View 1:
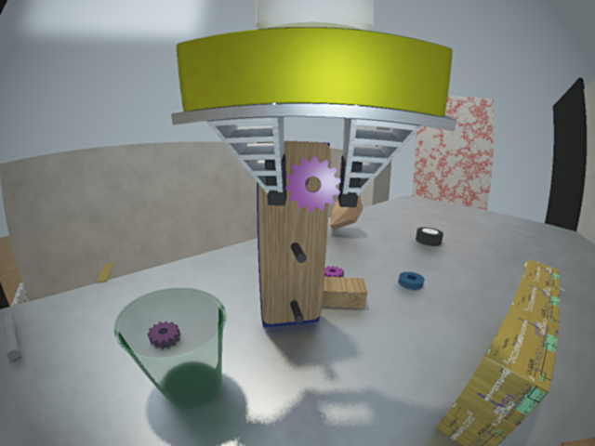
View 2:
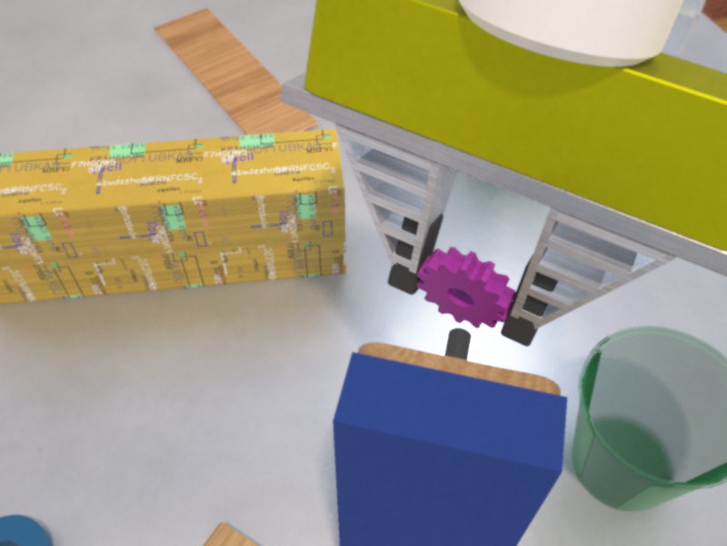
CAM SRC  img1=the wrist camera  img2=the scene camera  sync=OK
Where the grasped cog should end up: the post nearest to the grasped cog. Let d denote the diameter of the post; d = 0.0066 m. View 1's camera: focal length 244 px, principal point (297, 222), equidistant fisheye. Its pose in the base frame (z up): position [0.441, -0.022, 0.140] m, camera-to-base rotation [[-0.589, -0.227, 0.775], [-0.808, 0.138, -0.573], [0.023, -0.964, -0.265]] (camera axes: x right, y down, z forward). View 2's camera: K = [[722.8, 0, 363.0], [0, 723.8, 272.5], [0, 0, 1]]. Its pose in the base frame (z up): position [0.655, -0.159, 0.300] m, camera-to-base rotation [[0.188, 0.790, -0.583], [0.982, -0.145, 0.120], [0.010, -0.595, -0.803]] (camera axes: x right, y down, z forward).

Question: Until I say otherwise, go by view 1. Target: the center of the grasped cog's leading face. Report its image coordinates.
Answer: (312, 183)

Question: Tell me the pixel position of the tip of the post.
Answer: (304, 180)

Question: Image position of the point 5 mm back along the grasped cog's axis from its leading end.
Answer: (312, 184)

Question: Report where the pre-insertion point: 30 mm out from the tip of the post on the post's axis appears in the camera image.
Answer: (319, 186)

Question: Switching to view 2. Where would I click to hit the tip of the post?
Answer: (460, 333)

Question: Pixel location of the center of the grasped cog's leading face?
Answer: (460, 297)

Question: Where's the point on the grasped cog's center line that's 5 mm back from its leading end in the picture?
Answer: (467, 285)

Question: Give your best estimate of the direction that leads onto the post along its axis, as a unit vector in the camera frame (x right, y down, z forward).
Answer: [-0.23, 0.78, -0.58]

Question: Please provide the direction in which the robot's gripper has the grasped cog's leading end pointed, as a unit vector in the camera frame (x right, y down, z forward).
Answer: [-0.48, 0.74, -0.48]

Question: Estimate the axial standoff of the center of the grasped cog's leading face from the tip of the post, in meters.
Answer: 0.0123 m

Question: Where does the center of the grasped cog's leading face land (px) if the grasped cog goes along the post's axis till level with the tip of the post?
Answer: (453, 332)

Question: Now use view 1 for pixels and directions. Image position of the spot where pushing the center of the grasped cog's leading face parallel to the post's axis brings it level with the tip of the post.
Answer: (307, 181)

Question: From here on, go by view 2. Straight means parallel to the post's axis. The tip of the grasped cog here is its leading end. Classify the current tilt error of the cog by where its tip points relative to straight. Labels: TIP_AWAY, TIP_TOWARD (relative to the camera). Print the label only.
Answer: TIP_AWAY

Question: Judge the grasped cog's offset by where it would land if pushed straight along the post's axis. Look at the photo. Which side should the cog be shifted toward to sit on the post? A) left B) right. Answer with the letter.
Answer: B

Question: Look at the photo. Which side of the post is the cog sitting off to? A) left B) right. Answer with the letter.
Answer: A

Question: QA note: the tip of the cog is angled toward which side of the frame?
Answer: Left

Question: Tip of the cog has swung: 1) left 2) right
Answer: 1
